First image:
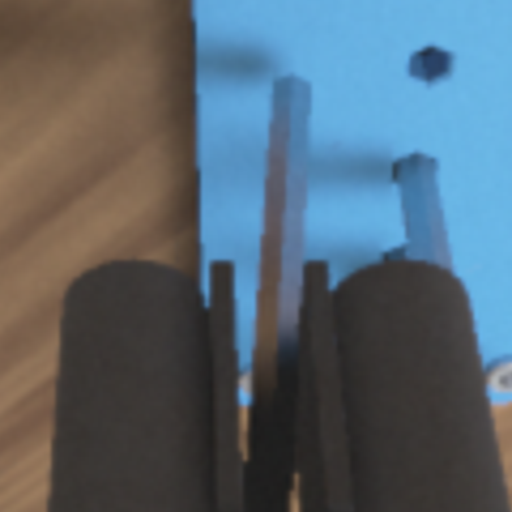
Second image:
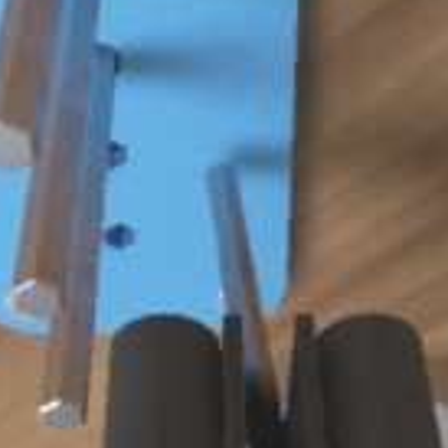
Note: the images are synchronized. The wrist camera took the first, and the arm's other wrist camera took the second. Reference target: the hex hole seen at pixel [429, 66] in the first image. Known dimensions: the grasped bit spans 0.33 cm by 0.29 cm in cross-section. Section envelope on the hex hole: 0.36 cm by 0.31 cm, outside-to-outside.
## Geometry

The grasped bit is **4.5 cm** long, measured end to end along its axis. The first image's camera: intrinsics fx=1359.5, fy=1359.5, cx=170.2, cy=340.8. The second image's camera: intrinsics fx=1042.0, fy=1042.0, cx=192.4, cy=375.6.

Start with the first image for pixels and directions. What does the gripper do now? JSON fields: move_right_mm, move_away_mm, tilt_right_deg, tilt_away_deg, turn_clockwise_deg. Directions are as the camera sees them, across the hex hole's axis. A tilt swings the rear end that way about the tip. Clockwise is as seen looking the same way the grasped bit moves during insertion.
{"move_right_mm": 10.4, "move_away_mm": 2.3, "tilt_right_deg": 5, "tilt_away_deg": 2, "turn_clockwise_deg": -2}
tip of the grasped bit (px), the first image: [291, 89]
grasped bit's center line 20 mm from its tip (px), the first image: [279, 282]
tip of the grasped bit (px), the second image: [219, 174]
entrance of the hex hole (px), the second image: [111, 157]
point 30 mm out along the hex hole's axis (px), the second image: [91, 389]
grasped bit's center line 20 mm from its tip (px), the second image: [246, 325]
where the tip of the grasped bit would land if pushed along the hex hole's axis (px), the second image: [219, 157]
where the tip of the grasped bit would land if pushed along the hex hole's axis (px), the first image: [289, 66]
